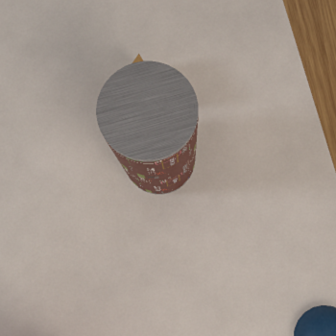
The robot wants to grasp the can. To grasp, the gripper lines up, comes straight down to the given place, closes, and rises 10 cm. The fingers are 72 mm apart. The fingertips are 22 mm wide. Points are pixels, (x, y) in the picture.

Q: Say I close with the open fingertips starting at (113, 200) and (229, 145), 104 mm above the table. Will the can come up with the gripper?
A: No
